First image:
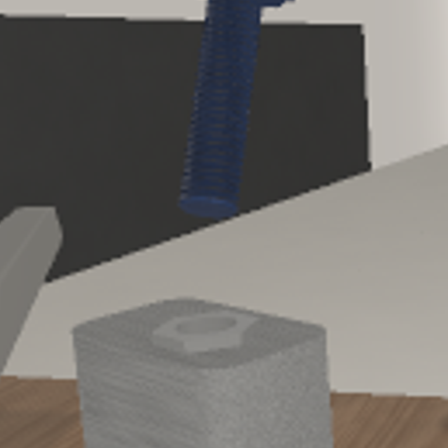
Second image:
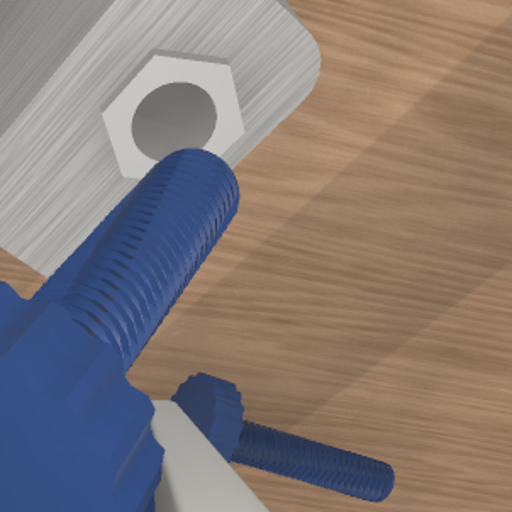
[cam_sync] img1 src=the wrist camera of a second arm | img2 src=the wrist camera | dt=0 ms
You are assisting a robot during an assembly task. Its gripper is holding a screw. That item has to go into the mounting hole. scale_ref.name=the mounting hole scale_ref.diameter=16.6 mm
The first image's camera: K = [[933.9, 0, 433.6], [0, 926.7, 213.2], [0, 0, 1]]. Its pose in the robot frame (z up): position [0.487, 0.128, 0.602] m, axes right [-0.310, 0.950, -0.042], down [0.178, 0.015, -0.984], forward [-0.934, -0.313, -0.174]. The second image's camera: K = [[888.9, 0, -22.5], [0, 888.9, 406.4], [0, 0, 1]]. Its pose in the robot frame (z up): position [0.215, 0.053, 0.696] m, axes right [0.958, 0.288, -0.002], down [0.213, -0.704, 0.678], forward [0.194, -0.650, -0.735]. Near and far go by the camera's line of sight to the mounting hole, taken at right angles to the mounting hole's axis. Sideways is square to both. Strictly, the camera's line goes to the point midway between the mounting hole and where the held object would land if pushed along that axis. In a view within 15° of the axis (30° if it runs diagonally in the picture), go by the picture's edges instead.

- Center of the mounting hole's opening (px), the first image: (206, 325)
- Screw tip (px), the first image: (207, 210)
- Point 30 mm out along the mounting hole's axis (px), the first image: (196, 217)
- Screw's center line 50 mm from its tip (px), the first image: (229, 44)
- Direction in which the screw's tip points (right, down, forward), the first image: [-0.05, 0.95, -0.30]
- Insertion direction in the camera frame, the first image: [0.04, 0.98, 0.17]
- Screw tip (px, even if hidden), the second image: (193, 192)
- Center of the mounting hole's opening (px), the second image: (173, 123)
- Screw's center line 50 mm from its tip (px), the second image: (78, 336)
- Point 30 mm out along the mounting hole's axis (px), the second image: (201, 201)
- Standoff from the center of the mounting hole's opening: 31.6 mm
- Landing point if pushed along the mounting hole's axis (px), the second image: (165, 110)
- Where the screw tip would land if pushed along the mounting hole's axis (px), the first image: (217, 322)
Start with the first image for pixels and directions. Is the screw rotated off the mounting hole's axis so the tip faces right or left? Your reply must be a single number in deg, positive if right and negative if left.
-12
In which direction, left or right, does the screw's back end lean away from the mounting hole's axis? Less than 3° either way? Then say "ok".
Right
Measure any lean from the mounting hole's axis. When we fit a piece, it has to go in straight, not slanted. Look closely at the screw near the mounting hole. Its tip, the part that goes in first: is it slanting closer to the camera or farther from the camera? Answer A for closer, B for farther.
A
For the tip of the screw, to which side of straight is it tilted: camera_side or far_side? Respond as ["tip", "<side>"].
["tip", "camera_side"]
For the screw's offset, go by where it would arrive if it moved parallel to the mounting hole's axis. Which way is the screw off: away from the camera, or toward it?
away
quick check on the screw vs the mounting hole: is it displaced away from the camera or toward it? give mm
away from the camera, 1.3 mm
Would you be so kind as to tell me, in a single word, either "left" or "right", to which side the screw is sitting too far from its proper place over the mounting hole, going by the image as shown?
right
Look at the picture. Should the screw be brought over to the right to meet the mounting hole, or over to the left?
left
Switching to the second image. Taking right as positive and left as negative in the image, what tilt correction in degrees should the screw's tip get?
-23°
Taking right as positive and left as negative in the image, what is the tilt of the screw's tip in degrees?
23°
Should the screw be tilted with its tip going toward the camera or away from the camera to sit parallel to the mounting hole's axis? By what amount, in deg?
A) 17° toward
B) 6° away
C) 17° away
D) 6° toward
A
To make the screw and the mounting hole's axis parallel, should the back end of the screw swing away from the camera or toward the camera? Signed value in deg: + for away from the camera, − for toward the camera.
17
